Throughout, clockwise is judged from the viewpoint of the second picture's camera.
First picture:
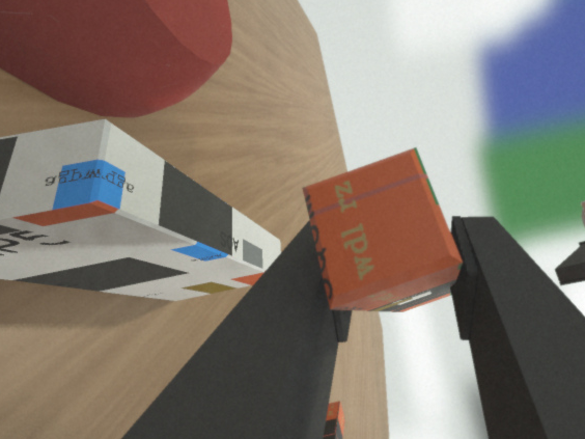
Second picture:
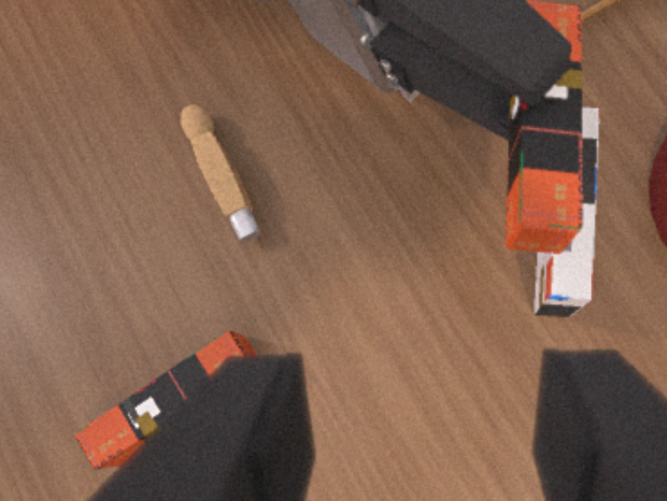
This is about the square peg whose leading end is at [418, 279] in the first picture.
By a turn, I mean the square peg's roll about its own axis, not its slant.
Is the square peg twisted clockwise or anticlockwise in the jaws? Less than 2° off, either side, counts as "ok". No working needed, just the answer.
Clockwise
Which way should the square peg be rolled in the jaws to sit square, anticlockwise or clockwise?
Anticlockwise
